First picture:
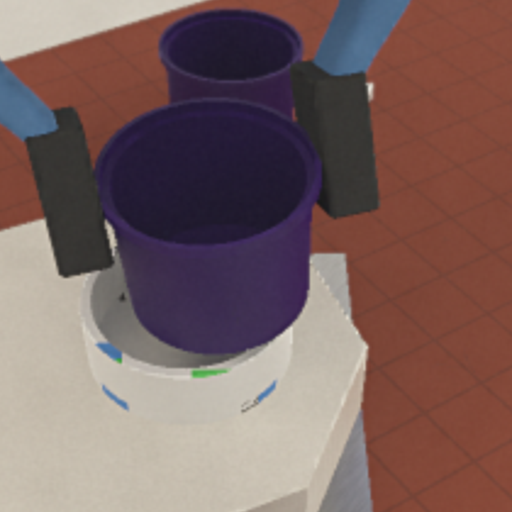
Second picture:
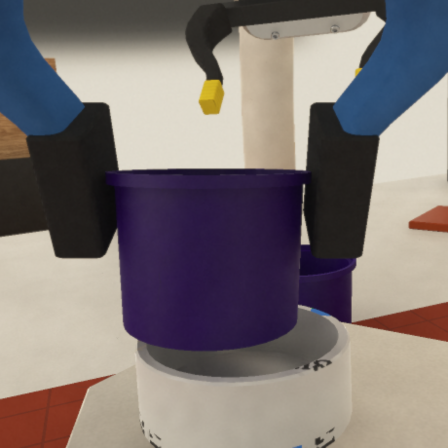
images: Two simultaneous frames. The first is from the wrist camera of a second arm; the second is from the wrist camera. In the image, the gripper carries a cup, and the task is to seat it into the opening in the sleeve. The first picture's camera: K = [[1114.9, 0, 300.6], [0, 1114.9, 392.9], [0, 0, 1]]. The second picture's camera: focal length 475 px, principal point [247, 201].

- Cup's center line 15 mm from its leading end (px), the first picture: [213, 227]
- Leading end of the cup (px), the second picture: [211, 316]
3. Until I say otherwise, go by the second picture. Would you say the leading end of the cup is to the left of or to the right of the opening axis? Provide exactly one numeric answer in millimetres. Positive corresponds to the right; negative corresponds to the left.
-5.8
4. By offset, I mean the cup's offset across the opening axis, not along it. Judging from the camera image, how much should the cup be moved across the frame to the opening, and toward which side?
5.8 mm toward the right
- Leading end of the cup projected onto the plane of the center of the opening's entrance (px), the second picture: [212, 330]
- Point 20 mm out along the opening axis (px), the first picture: [181, 215]
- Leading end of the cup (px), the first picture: [219, 286]
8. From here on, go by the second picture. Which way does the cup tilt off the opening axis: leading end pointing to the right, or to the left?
Left
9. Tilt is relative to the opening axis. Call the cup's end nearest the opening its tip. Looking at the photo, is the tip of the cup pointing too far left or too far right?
It's pointing too far left.
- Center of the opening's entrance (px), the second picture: [242, 333]
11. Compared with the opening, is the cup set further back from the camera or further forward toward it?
Further back
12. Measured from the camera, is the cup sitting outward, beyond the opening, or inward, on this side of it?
Outward
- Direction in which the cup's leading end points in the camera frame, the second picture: [0.00, 1.00, 0.10]
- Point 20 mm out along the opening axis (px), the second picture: [237, 229]
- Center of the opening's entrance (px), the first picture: [187, 295]
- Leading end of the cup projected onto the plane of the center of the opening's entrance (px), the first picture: [220, 297]
